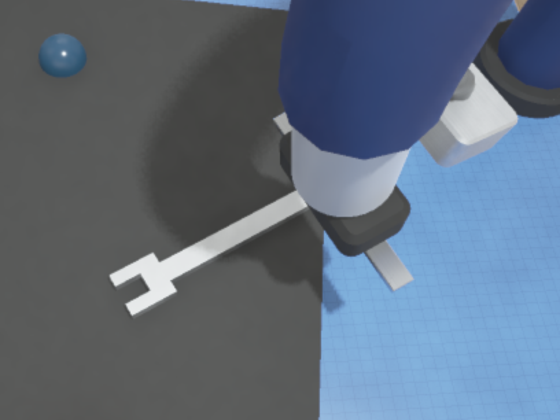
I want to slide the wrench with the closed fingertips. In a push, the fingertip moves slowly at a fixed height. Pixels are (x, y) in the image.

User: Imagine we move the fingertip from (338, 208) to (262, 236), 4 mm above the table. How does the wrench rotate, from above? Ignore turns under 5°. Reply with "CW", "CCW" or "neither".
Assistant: neither
